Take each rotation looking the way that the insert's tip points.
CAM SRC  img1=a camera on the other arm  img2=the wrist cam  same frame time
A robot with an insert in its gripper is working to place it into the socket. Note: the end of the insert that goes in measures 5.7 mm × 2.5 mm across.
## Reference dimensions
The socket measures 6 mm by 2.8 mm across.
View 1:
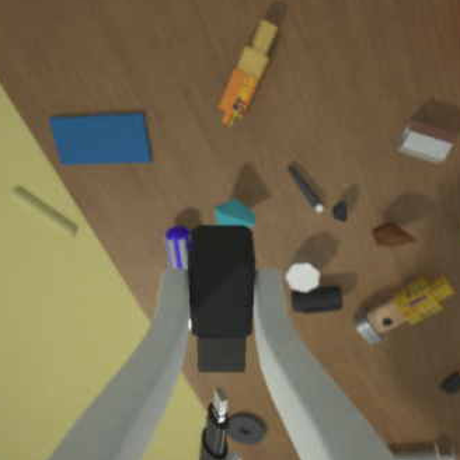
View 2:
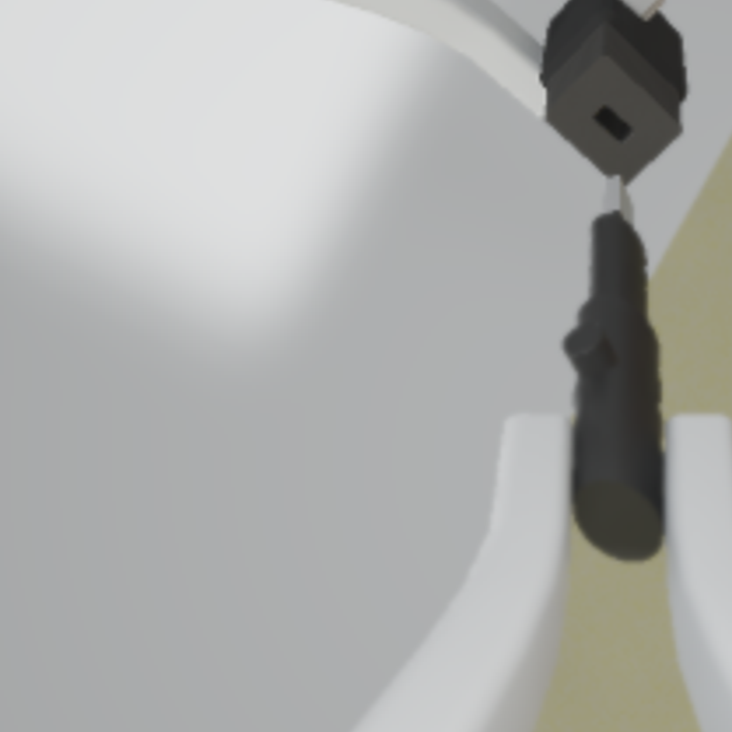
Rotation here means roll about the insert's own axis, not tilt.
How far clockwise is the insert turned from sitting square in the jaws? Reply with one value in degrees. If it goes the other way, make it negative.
-21.7
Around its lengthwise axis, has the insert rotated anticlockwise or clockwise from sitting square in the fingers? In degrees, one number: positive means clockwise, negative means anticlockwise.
-21.7
